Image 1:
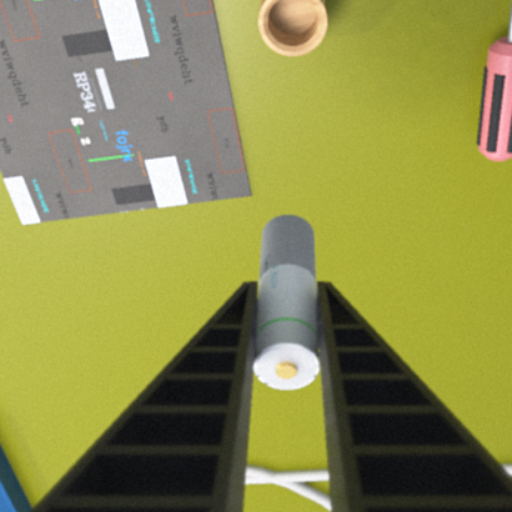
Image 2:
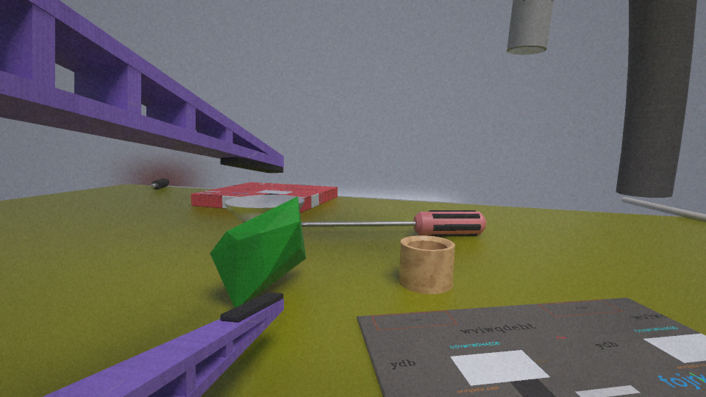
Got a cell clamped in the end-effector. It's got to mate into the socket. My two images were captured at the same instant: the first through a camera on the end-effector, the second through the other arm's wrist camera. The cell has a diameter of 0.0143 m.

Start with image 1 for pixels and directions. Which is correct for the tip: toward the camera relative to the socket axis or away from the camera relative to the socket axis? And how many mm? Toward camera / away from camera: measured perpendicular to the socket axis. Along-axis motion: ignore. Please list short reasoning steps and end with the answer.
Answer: Image 1: tip at [288, 235], socket at [292, 22]
Image 2: tip at [526, 51], socket at [427, 242]
Let g be the gap along the axis, d the offset away from image 1's camera, and s the offset to the right in image 1
s ≈ -2.1 mm
In image 1 it looks 55.6 mm out along the axis: 0.29 g + 0.96 d + 0.01 s = 55.6
In image 2 it looks 77.1 mm out along the axis: 0.96 g + 0.07 d + 0.27 s = 77.1
Solving: g = 78.4 mm, d = 34.3 mm
=> 34.3 mm away
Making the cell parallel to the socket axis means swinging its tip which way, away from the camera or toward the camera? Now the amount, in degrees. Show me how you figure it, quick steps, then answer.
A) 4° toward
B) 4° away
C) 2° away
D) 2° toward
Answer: If it were straight, the cell would be seen about 33° from end-on
It's seen about 35° from end-on
Its rear end leans 35 - 33 = 2° away from the camera, so its tip points toward the camera
=> C
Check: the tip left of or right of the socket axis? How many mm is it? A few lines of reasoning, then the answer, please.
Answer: Tip at [288, 235], socket at [292, 22]
Gap along the axis ≈ 78.4 mm
Pushed straight in, it lands at [287, 117]
Its miss has a component of 5.9 px left
Scale that way ≈ 2.84 px/mm
Offset = 5.9 / 2.84 = 2.1 mm
=> 2.1 mm left
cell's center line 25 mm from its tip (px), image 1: [287, 294]
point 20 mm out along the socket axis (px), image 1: [293, 41]
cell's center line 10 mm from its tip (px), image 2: [529, 23]
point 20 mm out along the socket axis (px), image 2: [429, 197]
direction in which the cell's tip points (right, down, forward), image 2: [-0.05, 0.98, 0.19]
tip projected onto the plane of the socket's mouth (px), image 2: [507, 244]
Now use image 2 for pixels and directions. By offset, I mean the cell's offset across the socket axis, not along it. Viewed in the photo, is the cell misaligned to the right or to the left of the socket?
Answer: Right
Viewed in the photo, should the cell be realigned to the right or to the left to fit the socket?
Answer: Left
